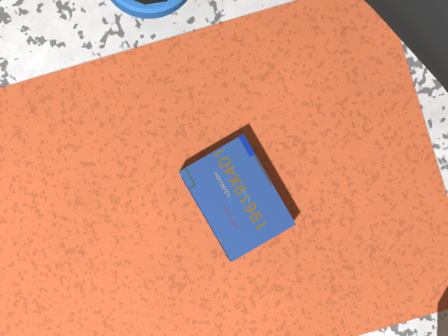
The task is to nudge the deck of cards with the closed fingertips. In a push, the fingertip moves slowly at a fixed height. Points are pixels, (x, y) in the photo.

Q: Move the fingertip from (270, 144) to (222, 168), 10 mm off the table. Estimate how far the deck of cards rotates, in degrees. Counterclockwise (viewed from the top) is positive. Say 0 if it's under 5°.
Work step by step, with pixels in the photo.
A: In the photo, it goes mostly left.
The center of mass is at (236, 198).
The push's line passes above the center of mass.
Pushing left, above the center of mass, turns it counterclockwise.
Answer: 33
